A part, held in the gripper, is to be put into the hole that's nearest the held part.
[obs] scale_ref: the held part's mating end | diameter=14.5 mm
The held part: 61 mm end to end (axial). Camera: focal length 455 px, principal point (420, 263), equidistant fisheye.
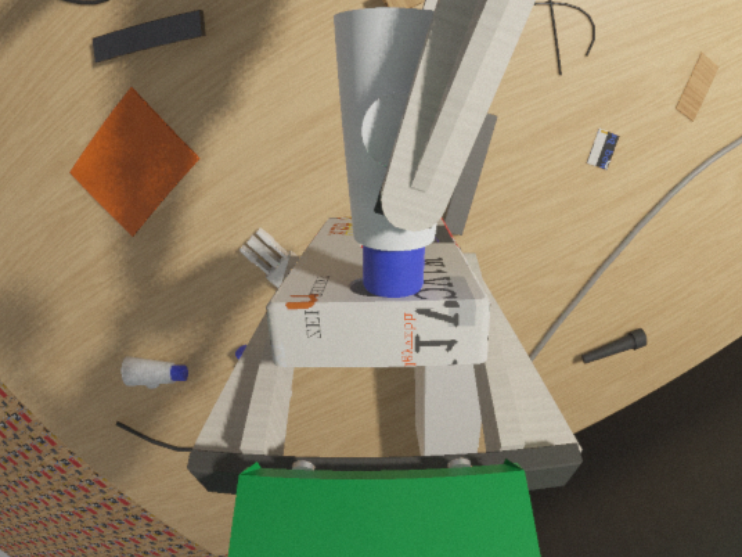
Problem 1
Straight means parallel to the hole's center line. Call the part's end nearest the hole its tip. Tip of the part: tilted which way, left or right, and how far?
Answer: 2° to the left
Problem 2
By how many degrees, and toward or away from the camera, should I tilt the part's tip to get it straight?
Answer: 7 degrees, toward the camera.
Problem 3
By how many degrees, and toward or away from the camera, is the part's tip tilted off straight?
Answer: 7 degrees, away from the camera.
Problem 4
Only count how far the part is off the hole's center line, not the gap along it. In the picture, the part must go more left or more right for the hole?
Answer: More left
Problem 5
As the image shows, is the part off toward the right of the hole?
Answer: Yes
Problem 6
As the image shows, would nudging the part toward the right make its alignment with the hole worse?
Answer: Yes
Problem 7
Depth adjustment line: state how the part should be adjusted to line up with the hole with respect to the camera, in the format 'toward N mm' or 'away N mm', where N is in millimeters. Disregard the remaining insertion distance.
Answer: away 2.7 mm
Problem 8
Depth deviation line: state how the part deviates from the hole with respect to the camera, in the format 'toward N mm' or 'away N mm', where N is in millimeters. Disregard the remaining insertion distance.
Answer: toward 2.7 mm
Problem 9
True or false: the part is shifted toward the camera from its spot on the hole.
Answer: True
